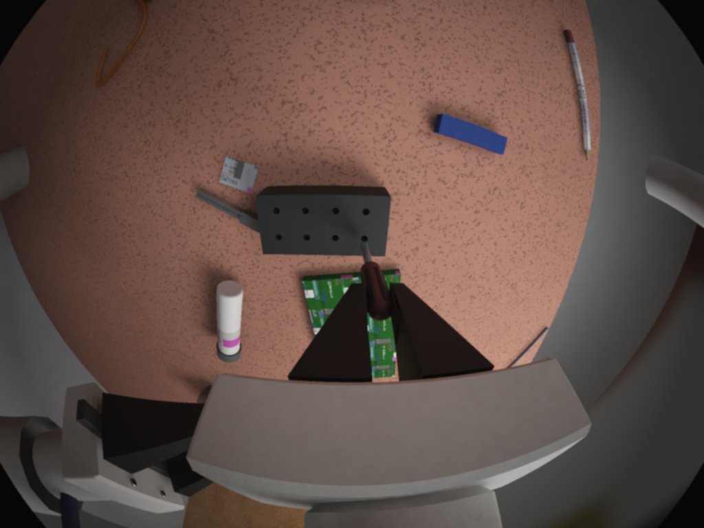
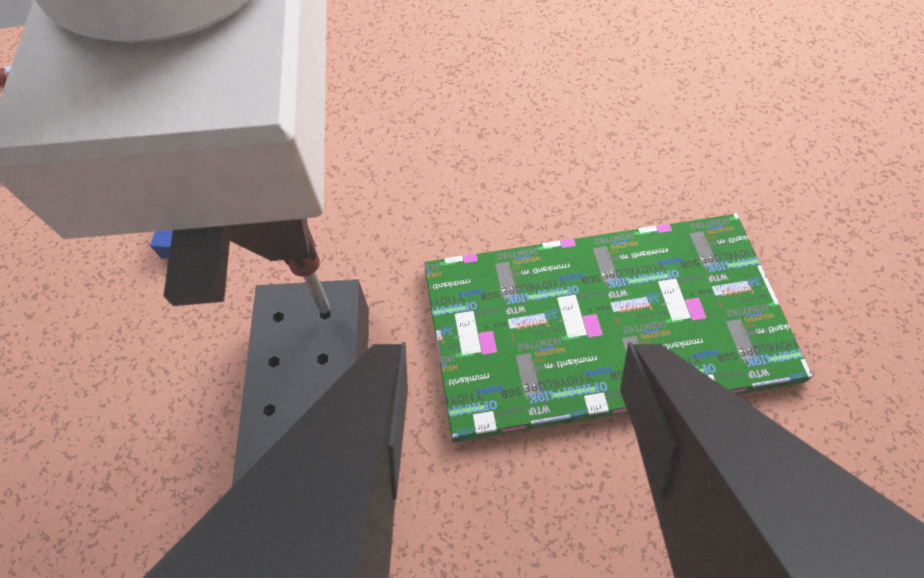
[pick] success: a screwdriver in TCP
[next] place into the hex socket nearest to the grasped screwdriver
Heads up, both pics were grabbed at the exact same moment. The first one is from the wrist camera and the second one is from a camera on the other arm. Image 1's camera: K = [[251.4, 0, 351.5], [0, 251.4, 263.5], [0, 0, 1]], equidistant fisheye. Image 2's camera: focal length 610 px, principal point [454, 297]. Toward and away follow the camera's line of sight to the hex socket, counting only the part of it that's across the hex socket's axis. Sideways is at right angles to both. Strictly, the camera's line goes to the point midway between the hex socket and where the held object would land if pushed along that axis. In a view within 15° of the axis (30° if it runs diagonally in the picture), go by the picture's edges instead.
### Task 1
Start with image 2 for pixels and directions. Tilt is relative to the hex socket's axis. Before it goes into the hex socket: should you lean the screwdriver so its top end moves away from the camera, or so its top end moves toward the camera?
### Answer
toward
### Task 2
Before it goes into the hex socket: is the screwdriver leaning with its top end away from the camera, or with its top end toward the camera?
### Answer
away
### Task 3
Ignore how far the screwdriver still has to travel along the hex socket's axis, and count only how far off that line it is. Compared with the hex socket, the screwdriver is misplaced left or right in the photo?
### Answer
Right
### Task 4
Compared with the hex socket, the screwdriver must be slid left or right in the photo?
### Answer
Left
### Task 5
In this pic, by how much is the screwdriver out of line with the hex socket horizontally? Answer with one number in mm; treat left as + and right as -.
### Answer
-1 mm
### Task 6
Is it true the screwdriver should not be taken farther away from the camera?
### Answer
No
